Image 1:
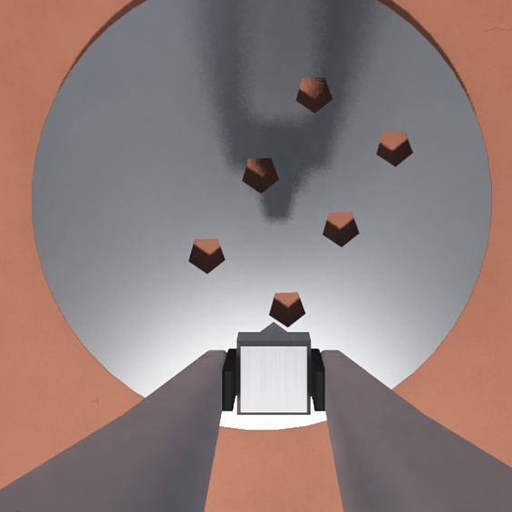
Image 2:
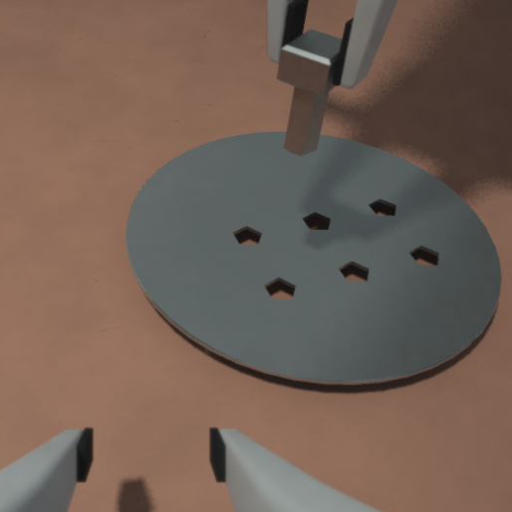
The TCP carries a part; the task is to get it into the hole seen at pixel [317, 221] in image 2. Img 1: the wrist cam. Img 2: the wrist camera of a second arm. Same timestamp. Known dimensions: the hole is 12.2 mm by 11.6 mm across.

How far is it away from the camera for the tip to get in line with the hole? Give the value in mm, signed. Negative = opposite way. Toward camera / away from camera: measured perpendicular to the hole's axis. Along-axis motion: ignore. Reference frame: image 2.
40.7

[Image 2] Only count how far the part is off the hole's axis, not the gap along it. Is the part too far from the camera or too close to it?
Too close to the camera, by 40.7 mm.

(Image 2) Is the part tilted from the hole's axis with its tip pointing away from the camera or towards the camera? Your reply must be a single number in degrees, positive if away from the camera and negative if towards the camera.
0

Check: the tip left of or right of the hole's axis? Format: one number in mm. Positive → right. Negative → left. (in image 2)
-11.9
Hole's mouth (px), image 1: (260, 174)
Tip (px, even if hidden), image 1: (273, 343)
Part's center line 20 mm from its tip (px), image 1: (273, 362)
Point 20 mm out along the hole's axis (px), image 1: (259, 173)
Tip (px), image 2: (299, 148)
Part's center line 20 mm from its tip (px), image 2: (310, 90)
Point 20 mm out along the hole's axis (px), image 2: (326, 183)
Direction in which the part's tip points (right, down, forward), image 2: [-0.01, 0.70, 0.71]
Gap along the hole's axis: 60.5 mm
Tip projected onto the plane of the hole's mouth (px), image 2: (272, 281)
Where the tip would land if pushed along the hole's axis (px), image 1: (273, 303)

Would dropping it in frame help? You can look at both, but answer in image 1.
No

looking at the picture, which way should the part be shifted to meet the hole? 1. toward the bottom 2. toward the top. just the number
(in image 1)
2
